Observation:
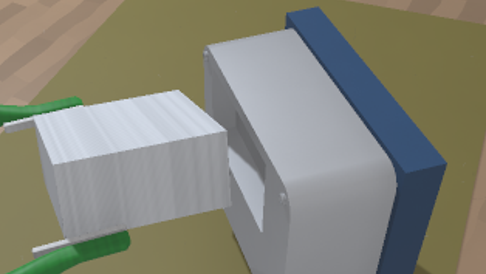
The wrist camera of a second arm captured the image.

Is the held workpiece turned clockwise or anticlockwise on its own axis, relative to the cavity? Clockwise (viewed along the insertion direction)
Anticlockwise
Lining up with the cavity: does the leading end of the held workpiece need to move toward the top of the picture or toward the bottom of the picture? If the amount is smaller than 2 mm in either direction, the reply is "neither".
Down
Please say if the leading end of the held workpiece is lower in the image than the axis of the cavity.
No
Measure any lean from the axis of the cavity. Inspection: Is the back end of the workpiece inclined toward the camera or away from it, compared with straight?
The back end is inclined 5° toward the camera.
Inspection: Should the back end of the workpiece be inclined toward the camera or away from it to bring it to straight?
The back end should be inclined 5° away from the camera.
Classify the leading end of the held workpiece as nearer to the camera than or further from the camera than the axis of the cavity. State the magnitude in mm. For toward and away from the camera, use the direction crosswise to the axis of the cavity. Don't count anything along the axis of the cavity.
Can't tell exactly from this view: probably between 11.0 mm nearer and 0.0 mm. I'd look again from closer, or from another side.
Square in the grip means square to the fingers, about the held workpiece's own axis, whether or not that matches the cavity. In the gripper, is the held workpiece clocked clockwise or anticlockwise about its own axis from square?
Anticlockwise
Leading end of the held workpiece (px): (203, 143)
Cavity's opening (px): (235, 146)
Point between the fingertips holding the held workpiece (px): (103, 164)
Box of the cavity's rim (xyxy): [211, 64, 265, 233]
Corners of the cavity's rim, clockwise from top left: (211, 64), (265, 164), (261, 233), (212, 131)
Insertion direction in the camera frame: [0.97, -0.22, 0.14]
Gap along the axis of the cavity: 13.2 mm
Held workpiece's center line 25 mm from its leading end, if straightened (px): (139, 158)
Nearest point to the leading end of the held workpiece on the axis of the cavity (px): (203, 153)
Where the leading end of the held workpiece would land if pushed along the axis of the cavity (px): (236, 136)
